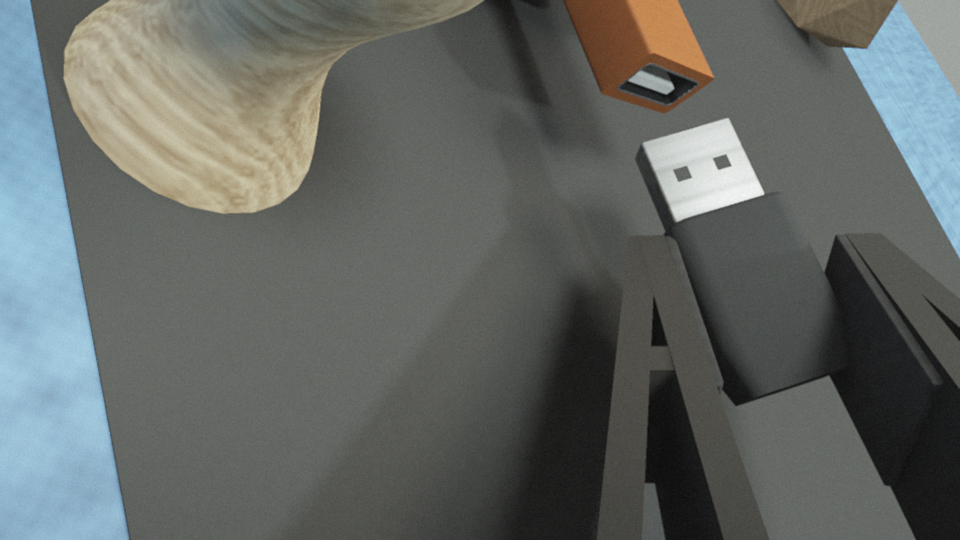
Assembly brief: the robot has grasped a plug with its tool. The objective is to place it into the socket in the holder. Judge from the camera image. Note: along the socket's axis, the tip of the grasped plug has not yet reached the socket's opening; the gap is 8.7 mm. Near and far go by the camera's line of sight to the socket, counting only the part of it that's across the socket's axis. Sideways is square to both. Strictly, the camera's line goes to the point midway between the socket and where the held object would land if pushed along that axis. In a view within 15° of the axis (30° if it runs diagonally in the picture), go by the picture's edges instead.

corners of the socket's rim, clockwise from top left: (617, 87), (648, 63), (698, 83), (668, 105)
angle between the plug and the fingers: 40 degrees
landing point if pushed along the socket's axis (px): (655, 82)
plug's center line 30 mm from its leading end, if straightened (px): (777, 356)
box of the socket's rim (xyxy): [617, 63, 698, 105]
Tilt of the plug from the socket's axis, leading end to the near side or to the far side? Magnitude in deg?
near side, 1 degree
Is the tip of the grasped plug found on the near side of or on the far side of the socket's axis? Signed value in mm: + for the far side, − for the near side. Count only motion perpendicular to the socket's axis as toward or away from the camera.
-1.4
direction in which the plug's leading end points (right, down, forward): [-0.30, -0.90, 0.30]
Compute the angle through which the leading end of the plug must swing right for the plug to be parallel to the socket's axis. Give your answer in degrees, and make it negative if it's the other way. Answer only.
0
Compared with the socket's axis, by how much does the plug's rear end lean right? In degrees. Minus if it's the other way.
0
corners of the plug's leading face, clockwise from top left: (640, 141), (728, 116), (718, 133), (633, 158)
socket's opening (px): (659, 85)
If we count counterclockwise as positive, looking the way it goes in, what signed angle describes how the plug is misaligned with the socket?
43°
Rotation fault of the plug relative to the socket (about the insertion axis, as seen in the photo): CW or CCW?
CCW
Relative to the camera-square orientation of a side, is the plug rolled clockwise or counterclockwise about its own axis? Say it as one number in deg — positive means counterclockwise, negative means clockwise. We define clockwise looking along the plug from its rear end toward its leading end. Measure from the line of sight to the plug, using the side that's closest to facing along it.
-24
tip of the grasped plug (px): (680, 137)
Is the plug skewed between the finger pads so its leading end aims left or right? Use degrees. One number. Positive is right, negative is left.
-18
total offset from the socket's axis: 1.4 mm
